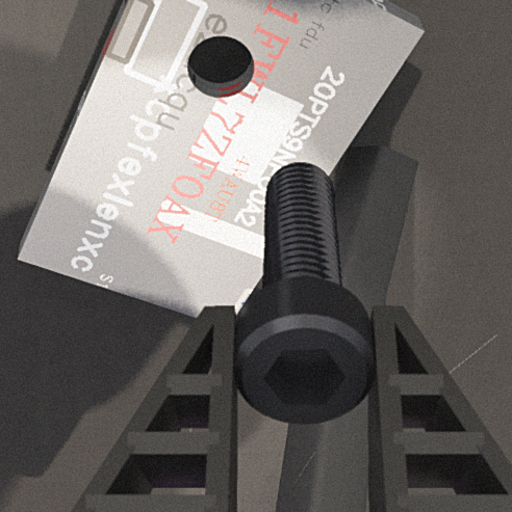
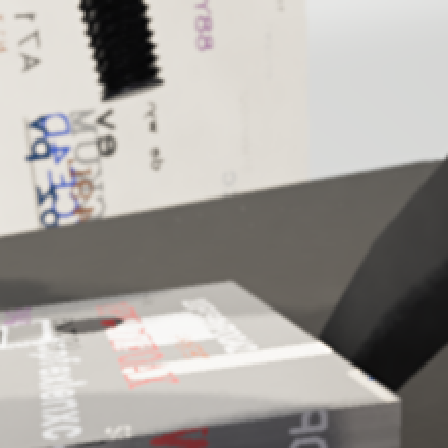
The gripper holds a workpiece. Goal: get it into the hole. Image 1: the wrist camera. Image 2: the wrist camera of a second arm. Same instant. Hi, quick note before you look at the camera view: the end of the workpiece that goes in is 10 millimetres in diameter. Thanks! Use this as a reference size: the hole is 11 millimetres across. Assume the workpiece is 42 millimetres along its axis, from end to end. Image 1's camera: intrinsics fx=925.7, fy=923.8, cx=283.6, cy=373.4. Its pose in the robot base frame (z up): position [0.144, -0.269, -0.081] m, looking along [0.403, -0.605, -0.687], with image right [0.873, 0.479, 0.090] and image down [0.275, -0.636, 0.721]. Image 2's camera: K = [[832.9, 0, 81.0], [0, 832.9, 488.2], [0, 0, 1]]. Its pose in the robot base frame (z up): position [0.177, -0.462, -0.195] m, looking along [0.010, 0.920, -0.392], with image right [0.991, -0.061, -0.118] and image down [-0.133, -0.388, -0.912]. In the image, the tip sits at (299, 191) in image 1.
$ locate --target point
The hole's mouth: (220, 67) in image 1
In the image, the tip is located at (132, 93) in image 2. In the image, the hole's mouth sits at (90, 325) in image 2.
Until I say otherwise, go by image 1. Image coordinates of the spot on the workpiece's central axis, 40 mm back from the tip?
(304, 365)
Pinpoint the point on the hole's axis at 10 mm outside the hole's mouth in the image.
(223, 99)
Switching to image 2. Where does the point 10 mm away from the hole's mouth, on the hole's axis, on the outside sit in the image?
(82, 259)
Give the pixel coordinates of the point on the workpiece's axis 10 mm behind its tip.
(115, 17)
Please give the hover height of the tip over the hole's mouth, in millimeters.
31.6 mm
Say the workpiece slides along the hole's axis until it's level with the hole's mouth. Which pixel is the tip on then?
(151, 314)
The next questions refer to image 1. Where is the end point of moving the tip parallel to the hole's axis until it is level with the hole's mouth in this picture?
(280, 81)
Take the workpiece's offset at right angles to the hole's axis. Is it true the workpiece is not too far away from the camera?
No
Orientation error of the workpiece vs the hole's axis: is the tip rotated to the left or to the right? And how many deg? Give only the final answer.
Right, 4 degrees
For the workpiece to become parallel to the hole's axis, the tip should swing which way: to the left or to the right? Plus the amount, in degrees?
Left, 4 degrees
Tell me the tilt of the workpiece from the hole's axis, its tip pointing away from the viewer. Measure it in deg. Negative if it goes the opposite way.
8
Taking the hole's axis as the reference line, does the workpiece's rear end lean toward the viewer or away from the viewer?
Toward
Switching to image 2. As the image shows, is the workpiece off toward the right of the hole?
Yes
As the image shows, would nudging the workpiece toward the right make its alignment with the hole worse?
Yes
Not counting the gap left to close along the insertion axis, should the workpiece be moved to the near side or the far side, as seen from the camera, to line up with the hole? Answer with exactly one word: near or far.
near
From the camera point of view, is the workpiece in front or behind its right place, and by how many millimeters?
Behind, 3.0 mm
